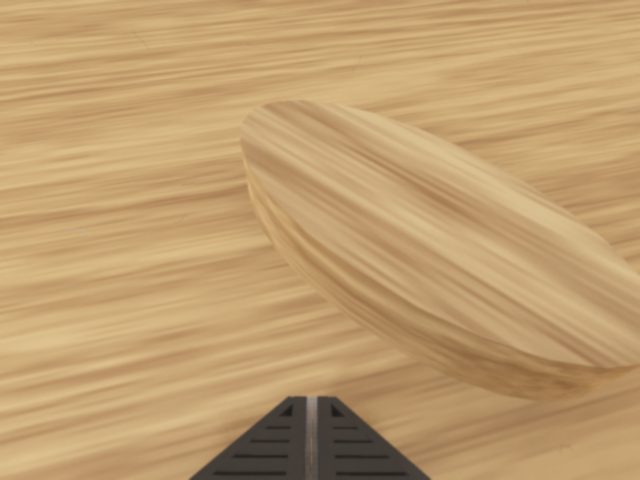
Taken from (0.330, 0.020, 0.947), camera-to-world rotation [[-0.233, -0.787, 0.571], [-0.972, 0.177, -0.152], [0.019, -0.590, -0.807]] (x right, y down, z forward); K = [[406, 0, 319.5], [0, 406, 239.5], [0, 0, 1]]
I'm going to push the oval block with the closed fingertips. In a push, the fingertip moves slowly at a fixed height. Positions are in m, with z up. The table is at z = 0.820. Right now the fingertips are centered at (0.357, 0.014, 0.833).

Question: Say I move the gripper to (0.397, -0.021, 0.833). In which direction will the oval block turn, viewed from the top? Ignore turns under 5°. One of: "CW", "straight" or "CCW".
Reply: straight

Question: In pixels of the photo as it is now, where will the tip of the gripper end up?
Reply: (385, 261)

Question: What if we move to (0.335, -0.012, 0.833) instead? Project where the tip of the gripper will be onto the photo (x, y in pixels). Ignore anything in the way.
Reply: (434, 473)

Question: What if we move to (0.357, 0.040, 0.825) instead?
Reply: (219, 436)

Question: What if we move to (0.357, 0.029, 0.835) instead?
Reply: (252, 418)

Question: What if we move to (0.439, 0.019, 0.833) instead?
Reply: (252, 189)
